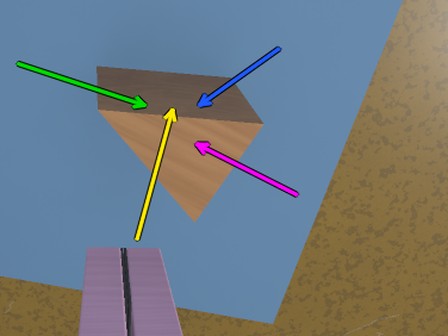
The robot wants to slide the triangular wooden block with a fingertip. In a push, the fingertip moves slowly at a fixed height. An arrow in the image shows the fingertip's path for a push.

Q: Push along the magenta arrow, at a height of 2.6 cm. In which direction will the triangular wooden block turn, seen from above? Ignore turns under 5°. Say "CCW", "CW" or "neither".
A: neither
